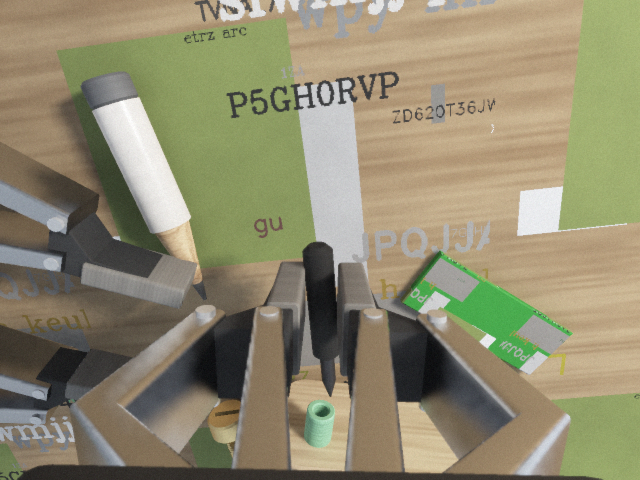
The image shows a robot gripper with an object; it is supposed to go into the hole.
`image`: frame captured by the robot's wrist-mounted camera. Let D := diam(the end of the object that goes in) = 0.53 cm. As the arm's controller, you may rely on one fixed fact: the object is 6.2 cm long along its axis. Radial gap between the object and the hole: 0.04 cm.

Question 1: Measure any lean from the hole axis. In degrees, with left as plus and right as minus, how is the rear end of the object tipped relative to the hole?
+11°
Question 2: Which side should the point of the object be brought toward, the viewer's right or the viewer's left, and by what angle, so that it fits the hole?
The viewer's left, 11°
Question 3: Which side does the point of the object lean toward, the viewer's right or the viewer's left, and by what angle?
The viewer's right, 11°
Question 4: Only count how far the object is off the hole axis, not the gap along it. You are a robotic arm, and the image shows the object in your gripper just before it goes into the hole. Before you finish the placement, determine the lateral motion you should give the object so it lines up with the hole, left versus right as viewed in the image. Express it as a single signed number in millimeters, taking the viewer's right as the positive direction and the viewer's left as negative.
-2.7 mm
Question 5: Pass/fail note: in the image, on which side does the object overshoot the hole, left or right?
Right
